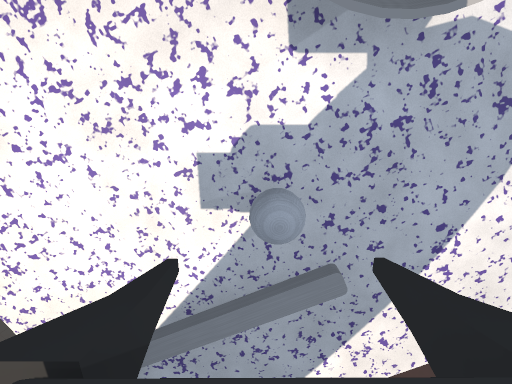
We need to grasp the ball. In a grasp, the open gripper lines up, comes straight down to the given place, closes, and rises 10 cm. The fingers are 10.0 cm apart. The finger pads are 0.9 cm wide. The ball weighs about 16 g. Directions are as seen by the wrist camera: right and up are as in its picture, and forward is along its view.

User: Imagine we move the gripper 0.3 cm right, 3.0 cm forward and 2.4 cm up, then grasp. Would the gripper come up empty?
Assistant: No
